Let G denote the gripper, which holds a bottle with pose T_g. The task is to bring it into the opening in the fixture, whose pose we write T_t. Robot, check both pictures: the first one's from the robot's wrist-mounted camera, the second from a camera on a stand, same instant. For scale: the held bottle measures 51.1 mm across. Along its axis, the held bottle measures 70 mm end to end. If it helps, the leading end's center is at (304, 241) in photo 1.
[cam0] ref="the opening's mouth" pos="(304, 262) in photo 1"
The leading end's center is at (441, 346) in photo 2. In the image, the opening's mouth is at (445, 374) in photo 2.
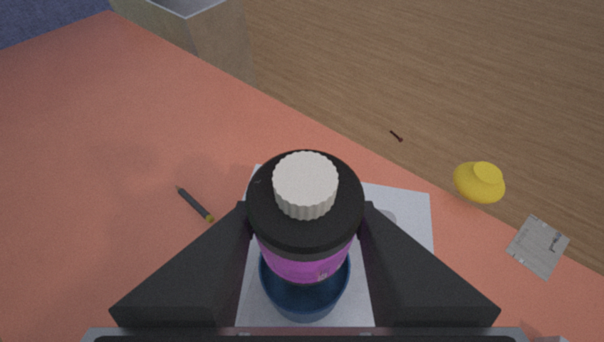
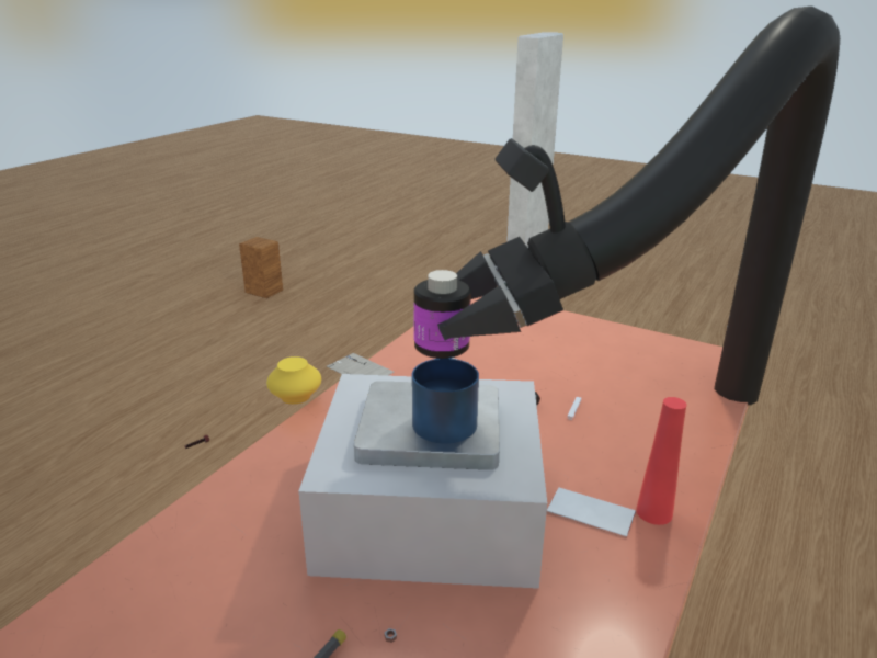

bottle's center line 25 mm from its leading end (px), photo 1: (304, 224)
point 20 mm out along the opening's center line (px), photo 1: (304, 252)
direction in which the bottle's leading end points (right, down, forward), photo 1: [-0.01, 0.58, 0.81]
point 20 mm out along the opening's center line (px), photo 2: (445, 355)
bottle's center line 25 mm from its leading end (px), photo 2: (442, 321)
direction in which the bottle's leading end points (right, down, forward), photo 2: [-0.01, 0.90, 0.45]
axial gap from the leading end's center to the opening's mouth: 0.0299 m
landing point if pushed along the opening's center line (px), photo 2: (441, 374)
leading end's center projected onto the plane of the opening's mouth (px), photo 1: (304, 256)

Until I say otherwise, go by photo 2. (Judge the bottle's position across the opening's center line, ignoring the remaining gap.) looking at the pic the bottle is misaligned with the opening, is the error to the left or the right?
to the left

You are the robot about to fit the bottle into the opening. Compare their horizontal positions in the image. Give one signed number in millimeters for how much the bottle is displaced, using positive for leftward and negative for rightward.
+3.6 mm
